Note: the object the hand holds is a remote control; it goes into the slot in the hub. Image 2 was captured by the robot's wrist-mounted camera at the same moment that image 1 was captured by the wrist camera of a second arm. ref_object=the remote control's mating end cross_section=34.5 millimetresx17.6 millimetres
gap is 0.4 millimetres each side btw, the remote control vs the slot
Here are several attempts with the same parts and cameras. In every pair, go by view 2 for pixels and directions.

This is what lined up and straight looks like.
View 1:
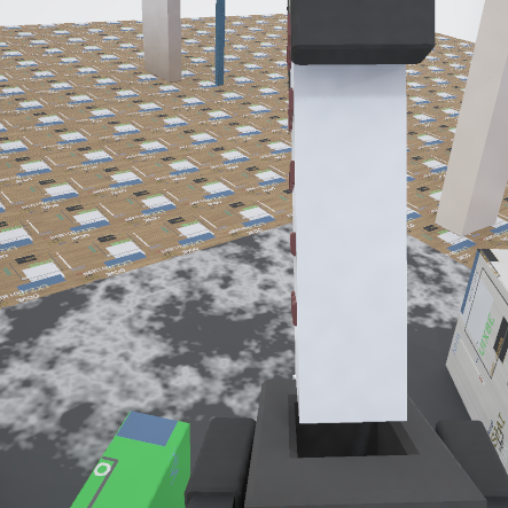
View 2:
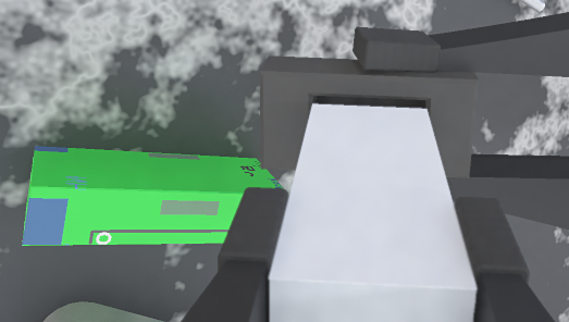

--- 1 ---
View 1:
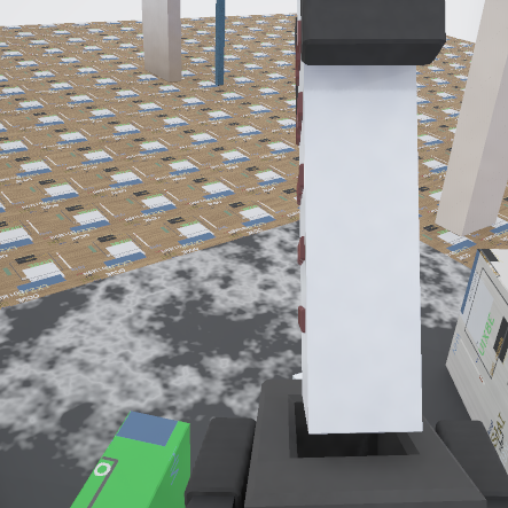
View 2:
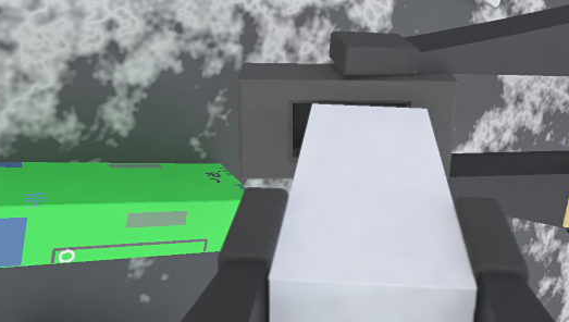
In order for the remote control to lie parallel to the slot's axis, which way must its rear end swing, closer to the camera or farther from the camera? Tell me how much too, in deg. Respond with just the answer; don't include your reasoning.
farther, 2°
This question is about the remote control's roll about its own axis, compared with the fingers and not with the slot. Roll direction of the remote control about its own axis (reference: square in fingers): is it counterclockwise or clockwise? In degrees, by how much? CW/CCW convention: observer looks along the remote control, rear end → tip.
0°
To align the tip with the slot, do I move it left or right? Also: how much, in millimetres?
left, 6 mm
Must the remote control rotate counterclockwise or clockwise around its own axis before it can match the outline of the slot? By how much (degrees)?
0°
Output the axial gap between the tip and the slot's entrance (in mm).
3 mm

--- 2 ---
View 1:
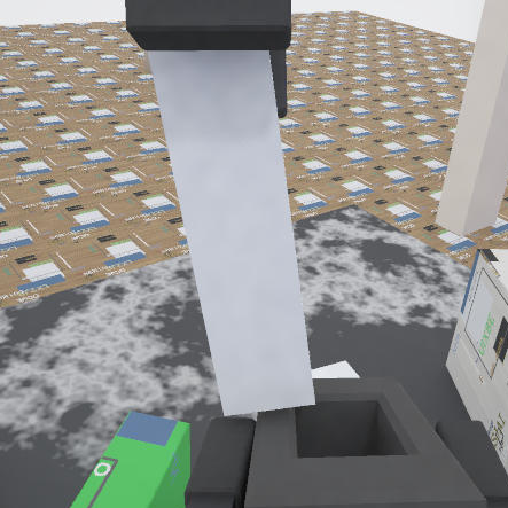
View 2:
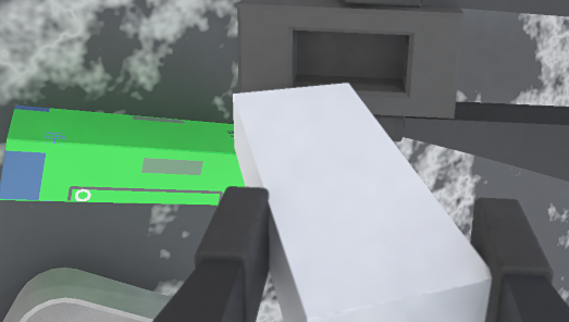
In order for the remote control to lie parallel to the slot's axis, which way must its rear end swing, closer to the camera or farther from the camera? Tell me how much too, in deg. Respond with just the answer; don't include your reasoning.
closer, 3°
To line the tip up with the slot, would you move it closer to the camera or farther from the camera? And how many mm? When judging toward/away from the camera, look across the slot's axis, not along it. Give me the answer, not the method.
closer, 17 mm
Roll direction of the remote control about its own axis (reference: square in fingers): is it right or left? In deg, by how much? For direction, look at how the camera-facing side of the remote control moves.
right, 1°
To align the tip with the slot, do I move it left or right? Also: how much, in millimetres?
right, 13 mm
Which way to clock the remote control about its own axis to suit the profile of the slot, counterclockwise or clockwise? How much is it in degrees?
0°
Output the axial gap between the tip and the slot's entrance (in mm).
8 mm

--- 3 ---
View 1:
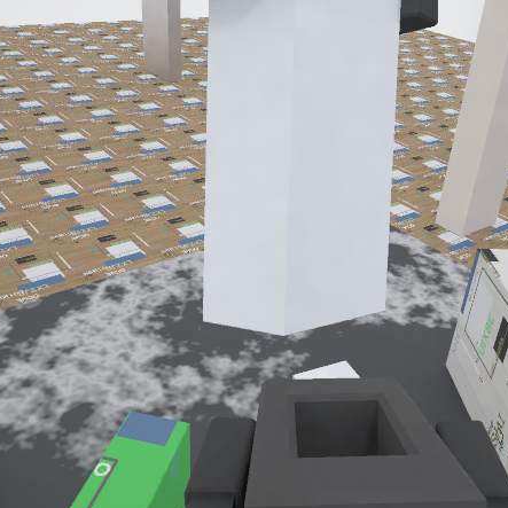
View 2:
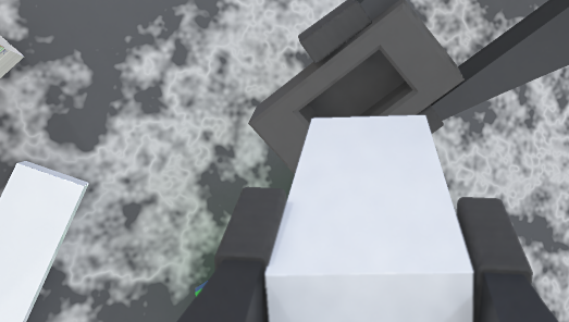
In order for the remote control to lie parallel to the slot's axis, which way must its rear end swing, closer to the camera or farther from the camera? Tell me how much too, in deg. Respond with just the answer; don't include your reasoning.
farther, 4°
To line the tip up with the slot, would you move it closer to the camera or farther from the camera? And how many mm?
closer, 6 mm
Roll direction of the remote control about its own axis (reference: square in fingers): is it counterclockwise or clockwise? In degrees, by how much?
counterclockwise, 4°
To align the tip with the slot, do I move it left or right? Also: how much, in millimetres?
left, 5 mm
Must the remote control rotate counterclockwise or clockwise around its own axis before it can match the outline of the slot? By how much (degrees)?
counterclockwise, 37°
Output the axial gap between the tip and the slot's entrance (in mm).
20 mm

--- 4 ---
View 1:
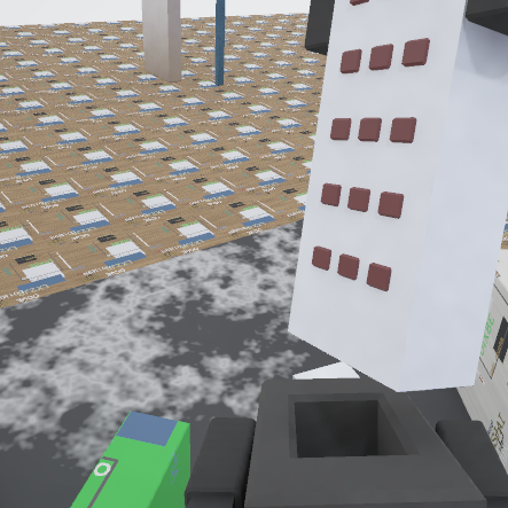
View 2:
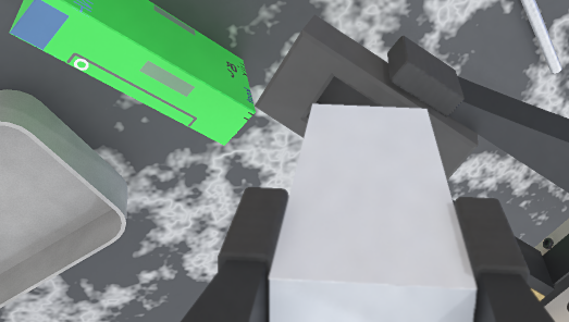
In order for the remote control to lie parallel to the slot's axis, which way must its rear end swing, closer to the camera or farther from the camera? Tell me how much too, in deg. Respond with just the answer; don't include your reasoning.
farther, 7°
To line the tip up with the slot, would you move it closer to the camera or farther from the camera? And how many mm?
farther, 5 mm
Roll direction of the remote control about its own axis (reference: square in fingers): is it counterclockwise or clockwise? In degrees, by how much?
0°
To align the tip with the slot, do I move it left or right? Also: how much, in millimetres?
left, 2 mm
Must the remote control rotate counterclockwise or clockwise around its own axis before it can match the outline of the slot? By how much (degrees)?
clockwise, 31°
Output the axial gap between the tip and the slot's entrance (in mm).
12 mm

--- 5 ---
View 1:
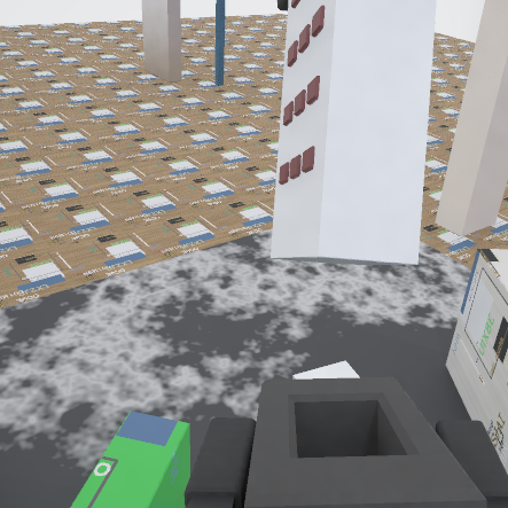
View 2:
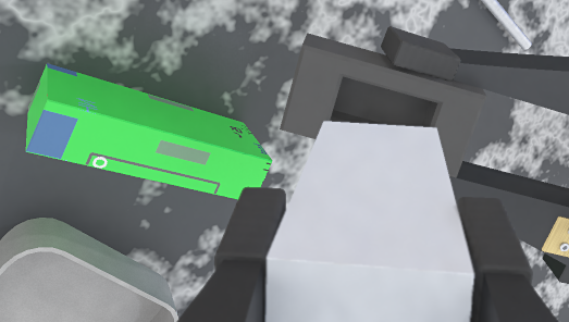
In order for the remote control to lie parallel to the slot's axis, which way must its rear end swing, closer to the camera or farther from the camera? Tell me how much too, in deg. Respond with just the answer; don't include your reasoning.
farther, 6°
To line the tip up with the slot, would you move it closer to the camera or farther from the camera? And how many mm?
0 mm
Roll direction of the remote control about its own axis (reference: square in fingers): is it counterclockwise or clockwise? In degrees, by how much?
0°
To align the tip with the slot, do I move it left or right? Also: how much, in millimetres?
right, 2 mm
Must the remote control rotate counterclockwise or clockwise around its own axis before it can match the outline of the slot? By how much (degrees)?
clockwise, 14°
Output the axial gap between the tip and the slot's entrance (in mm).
30 mm
